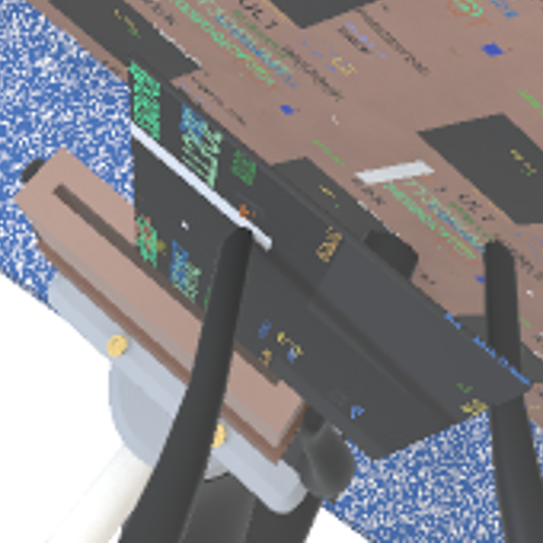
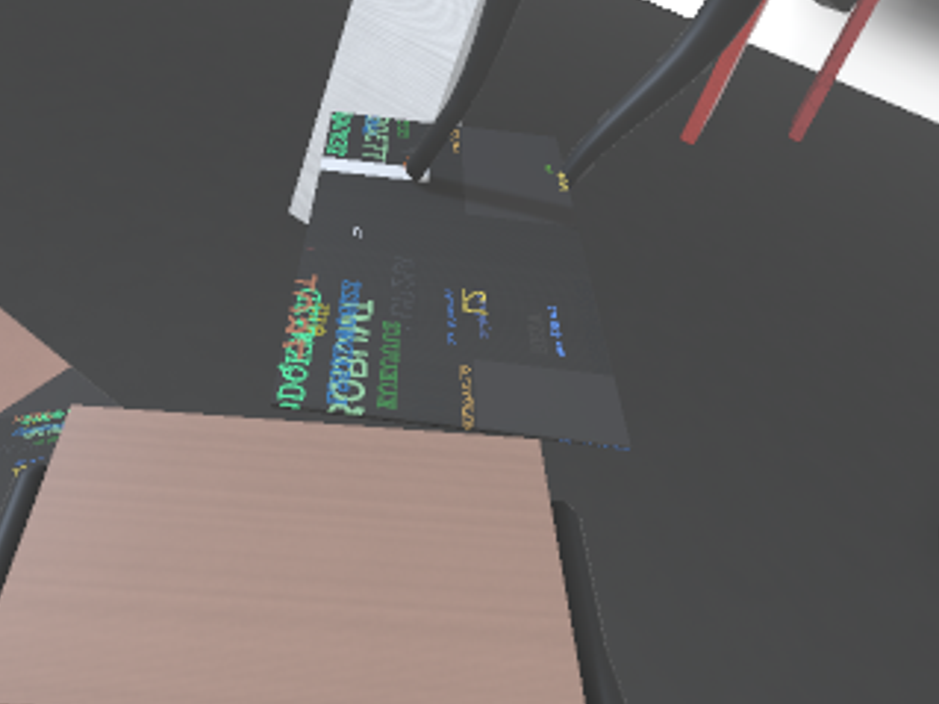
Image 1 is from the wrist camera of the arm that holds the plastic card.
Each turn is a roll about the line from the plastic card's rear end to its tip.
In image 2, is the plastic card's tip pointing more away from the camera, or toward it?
Toward

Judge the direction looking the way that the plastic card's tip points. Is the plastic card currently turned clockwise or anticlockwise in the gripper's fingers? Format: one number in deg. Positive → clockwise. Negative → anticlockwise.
32
